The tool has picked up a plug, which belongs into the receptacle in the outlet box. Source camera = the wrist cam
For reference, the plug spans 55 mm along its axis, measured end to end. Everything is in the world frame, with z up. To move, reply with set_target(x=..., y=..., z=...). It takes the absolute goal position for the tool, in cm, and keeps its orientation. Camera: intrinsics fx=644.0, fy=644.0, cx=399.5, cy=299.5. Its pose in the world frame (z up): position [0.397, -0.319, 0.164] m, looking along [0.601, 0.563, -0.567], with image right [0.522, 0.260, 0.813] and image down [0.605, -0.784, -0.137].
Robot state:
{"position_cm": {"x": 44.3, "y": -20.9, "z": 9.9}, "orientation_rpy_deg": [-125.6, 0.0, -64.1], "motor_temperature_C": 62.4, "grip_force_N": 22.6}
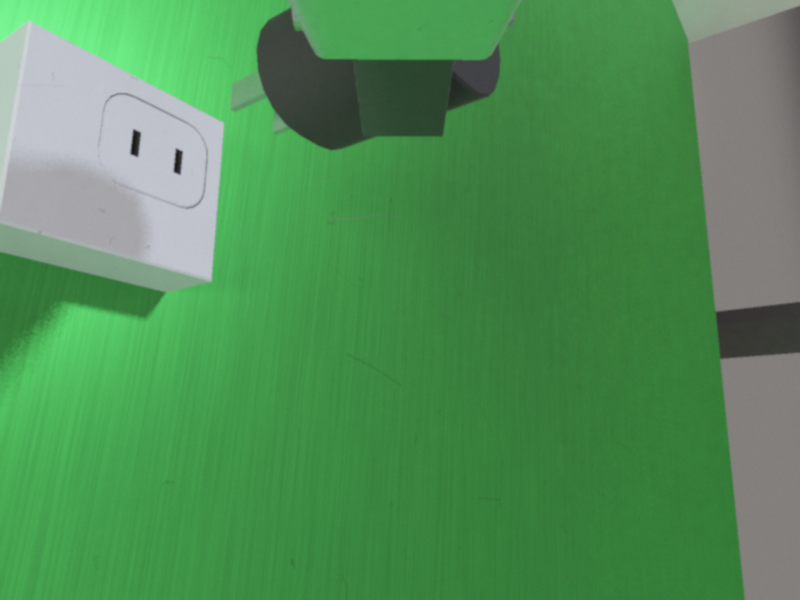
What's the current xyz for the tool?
{"x": 44.3, "y": -20.9, "z": 9.9}
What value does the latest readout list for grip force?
22.6 N
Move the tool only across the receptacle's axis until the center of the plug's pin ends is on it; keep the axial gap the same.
set_target(x=44.3, y=-20.9, z=9.9)
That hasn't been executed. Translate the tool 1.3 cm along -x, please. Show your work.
Now at {"x": 44.3, "y": -20.9, "z": 9.9}
Move by {"x": -1.3, "y": 0.0, "z": 0.0}
x: 44.3 - 1.3 = 43.0
y: -20.9 + 0.0 = -20.9
z: 9.9 + 0.0 = 9.9
Answer: set_target(x=43.0, y=-20.9, z=9.9)
